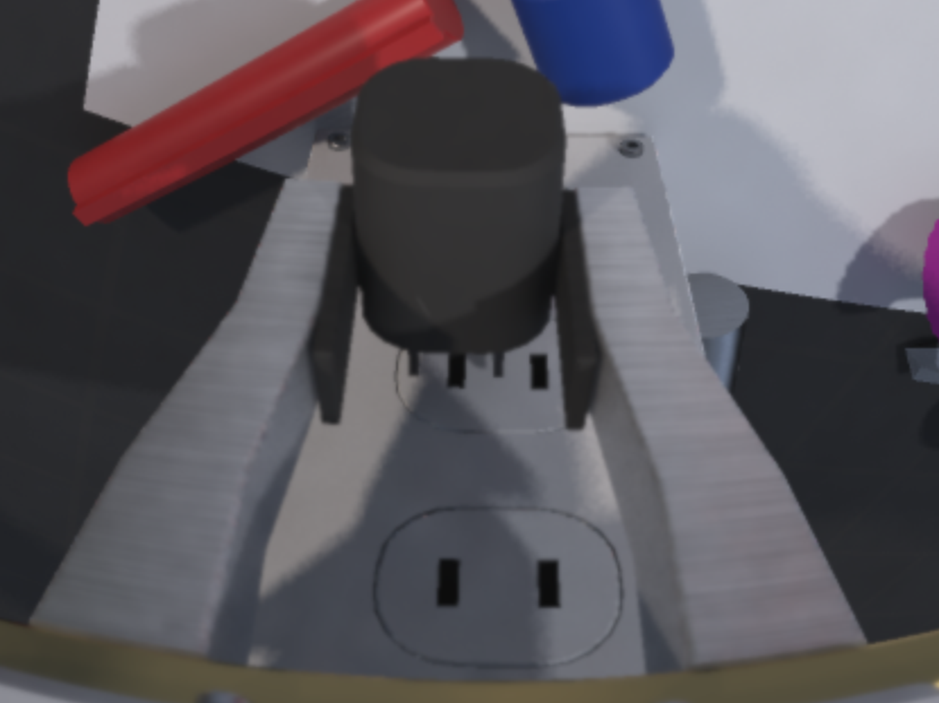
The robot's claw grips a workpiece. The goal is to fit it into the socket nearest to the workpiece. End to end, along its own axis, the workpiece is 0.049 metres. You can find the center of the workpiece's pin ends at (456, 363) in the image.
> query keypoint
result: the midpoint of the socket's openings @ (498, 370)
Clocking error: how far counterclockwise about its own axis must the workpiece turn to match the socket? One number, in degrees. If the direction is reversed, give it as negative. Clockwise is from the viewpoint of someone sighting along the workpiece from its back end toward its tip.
-1
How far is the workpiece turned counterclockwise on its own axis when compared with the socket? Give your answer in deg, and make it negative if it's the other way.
1
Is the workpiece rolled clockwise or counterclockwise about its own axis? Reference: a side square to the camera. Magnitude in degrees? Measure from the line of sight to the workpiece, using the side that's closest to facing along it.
0°
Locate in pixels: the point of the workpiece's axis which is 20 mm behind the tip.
(457, 274)
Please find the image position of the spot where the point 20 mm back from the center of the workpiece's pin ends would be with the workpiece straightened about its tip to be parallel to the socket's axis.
(457, 274)
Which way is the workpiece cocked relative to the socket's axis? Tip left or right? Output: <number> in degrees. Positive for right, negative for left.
0
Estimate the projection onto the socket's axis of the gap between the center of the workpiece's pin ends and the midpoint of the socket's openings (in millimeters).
1.2
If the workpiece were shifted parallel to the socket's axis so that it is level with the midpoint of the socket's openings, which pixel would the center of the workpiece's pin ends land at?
(456, 368)
